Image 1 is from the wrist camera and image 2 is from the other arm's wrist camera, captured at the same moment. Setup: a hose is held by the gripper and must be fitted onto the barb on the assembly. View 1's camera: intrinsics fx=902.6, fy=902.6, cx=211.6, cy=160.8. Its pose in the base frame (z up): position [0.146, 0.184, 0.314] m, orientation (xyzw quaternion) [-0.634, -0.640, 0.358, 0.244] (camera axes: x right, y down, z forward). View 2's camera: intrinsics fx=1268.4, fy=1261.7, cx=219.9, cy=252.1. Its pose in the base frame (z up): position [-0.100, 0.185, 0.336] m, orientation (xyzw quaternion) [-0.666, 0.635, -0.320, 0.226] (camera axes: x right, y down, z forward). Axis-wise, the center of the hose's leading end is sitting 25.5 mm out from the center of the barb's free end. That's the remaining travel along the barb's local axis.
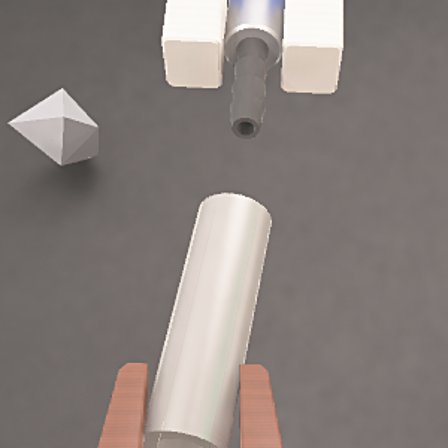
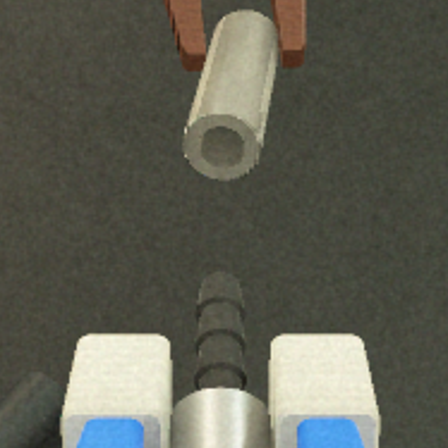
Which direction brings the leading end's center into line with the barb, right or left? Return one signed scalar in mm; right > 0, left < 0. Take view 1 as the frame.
0.4
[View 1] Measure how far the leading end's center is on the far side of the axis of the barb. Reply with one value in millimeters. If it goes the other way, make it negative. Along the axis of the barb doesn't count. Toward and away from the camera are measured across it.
-4.3
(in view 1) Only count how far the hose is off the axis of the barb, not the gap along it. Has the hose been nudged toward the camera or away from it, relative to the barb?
Toward it
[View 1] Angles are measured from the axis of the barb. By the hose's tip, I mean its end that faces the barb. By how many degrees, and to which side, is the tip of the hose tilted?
6° to the right
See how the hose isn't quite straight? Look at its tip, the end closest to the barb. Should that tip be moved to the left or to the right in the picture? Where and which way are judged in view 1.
Left
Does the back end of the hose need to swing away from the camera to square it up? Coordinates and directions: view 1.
No
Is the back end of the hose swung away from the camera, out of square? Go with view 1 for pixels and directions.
Yes
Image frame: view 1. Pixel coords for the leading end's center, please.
(235, 214)
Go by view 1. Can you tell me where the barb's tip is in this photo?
(245, 128)
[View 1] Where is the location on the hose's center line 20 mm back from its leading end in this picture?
(210, 326)
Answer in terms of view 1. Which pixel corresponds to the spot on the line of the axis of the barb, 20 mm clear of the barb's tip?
(238, 208)
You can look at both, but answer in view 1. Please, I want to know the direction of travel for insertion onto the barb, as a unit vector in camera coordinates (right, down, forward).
[0.09, -0.69, 0.72]
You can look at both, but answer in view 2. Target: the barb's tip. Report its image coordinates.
(220, 285)
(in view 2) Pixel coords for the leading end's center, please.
(221, 147)
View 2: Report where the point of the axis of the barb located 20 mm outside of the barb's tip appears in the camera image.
(220, 193)
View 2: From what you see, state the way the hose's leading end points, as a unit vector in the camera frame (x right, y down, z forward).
[-0.11, 0.54, -0.83]
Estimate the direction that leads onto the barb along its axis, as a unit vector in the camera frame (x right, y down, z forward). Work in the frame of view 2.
[0.00, 0.65, -0.76]
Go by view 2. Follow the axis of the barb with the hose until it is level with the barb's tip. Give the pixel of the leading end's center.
(221, 261)
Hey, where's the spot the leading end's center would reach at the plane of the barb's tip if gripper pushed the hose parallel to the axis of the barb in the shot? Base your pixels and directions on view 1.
(245, 110)
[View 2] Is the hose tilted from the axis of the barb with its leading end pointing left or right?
Left
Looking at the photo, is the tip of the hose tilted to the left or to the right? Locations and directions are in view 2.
To the left.
